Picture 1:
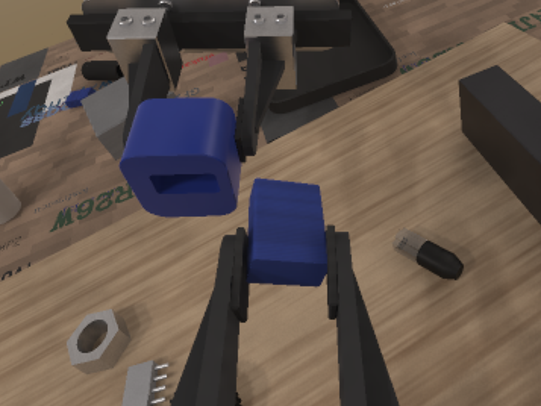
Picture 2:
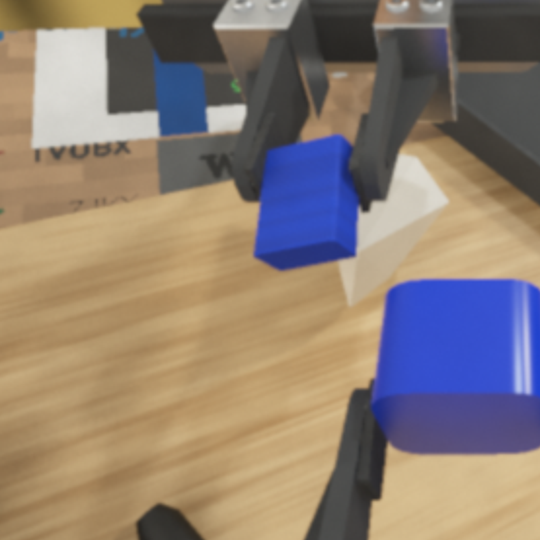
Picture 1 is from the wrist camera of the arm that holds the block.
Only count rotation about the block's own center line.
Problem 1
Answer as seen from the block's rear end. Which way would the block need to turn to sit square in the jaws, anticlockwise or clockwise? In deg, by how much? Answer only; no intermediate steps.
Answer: Anticlockwise, 16°

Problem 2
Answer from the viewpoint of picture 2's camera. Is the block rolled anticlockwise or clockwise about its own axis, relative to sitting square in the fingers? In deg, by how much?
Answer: Anticlockwise, 16°

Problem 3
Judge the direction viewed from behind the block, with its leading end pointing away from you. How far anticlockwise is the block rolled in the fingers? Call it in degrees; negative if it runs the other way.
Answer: -16
